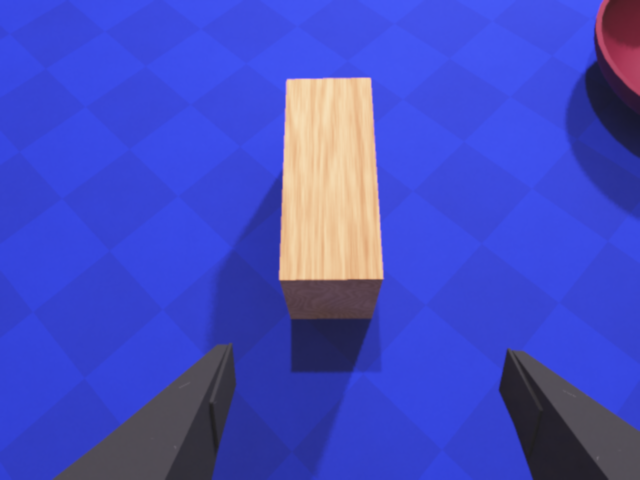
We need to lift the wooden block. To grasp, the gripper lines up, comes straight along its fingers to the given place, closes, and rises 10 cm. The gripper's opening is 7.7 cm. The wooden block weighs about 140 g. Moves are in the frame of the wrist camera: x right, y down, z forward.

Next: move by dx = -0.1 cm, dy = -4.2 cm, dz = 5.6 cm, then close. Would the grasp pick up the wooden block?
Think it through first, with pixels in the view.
Open fingertips: (255, 224) and (445, 227)
Their height above the table: 5.6 cm
Way in: clear.
The fingers overlap it by 0.8 cm from their tips.
Width at the pads: 4.1 cm
Once gripped, the pads press on it about 10° from head-on.
Weight: about 140 g
Center of mass: (329, 200)
The pads can hold that.
Answer: Yes

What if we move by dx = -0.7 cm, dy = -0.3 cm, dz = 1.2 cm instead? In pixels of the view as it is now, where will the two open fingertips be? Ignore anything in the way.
(218, 343) and (464, 348)

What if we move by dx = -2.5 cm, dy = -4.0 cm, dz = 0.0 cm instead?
(148, 225) and (415, 228)
